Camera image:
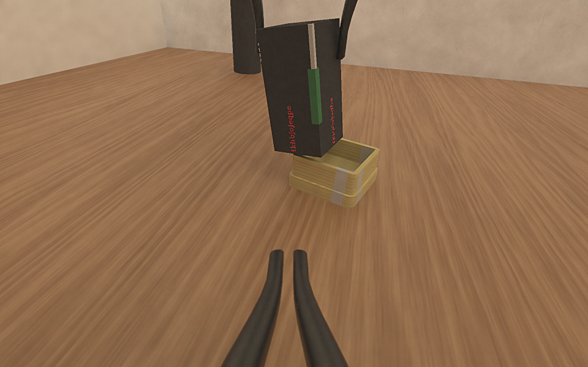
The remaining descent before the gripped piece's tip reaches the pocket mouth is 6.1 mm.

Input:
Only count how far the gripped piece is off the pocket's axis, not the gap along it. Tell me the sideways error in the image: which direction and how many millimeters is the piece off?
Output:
Left, 23.6 mm
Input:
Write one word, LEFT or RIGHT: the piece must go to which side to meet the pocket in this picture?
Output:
RIGHT
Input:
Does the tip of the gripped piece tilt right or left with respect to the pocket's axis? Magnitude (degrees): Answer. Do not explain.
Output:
9° right
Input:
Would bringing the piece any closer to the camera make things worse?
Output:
Yes
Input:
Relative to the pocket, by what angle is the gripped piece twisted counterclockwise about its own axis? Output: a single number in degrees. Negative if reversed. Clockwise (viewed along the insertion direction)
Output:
2
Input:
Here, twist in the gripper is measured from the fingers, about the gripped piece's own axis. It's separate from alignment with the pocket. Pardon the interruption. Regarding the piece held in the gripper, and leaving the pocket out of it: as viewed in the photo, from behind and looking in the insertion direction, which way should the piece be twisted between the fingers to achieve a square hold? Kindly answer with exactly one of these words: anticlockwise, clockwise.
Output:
anticlockwise
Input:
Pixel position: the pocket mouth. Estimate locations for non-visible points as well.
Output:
(337, 151)
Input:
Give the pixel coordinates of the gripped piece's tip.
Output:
(309, 143)
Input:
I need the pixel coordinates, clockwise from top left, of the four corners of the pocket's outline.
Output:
(297, 153), (324, 134), (375, 149), (353, 172)
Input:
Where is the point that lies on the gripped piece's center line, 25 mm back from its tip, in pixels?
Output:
(306, 113)
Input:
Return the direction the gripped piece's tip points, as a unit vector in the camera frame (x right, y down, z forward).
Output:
[0.11, 0.86, 0.50]
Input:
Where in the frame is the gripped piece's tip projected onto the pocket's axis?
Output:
(338, 144)
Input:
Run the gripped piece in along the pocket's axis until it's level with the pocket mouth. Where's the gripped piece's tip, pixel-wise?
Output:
(308, 150)
